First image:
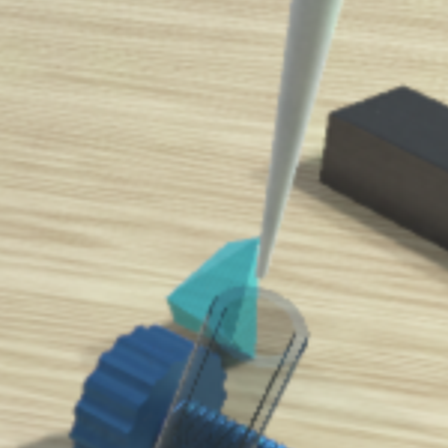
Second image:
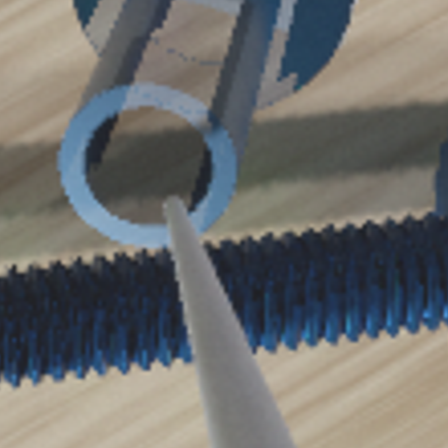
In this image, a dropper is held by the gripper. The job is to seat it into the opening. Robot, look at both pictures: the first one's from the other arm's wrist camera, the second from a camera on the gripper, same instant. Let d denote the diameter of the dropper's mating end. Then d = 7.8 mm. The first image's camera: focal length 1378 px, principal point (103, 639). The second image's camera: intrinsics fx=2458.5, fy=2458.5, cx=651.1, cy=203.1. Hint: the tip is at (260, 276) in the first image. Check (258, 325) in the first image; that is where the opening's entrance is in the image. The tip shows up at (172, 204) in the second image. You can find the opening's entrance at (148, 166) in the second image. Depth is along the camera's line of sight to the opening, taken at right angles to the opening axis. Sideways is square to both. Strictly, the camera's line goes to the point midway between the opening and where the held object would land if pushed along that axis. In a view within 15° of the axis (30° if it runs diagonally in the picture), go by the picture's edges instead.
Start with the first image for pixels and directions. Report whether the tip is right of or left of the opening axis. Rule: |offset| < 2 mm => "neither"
left
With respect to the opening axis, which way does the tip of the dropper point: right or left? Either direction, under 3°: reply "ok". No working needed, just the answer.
right
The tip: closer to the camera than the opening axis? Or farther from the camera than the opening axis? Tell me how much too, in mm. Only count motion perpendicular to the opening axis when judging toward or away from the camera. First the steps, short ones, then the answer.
The first image: tip at (260, 276), opening at (258, 325)
The second image: tip at (172, 204), opening at (148, 166)
Let g be the gap along the axis, d the offset away from the first image's camera, and s the offset to the right in the first image
s ≈ -2.6 mm
In the first image it looks 6.4 mm out along the axis: 0.7 g + 0.71 d + 0.01 s = 6.4
In the second image it looks 2.9 mm across the axis (right is positive): 0.66 d - 0.75 s = 2.9
Solving: g = 7.7 mm, d = 1.4 mm
=> 1.4 mm farther
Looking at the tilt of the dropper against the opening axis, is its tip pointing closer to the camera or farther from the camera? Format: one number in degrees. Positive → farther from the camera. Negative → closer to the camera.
-15
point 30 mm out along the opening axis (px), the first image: (327, 169)
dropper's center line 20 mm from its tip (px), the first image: (288, 139)
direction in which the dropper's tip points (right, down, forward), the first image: [-0.10, 0.72, 0.69]
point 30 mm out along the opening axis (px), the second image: (99, 308)
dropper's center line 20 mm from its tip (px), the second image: (215, 335)
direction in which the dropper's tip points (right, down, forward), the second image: [-0.32, -0.51, 0.80]
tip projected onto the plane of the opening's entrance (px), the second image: (182, 172)
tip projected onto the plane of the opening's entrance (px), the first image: (245, 311)
